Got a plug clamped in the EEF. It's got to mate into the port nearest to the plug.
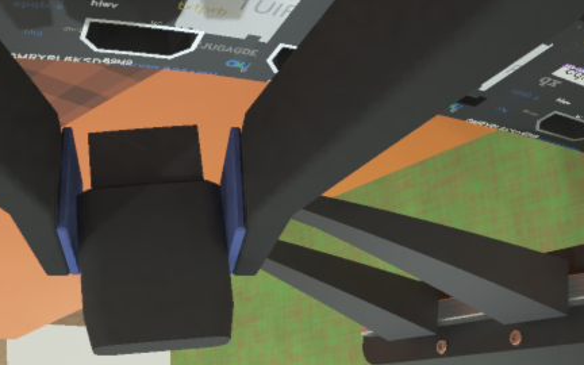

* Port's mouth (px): (139, 39)
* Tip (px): (142, 138)
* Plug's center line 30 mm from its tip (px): (156, 291)
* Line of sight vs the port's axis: 57°
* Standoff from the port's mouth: 18.5 mm
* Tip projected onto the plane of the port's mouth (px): (140, 55)
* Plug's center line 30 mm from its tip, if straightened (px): (147, 292)
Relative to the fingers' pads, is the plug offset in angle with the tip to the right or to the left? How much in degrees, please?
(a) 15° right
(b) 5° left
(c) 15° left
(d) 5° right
b
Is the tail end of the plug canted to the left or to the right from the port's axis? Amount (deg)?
Right, 3°
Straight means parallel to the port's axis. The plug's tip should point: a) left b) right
b
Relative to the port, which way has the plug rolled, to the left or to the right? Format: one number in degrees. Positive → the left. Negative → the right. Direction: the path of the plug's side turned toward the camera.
14
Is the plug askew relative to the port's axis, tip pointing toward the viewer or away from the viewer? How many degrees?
Away, 1°
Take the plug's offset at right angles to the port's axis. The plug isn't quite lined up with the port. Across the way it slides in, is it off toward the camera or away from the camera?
away
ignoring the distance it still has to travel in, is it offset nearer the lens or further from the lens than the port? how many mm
further from the lens, 5.9 mm
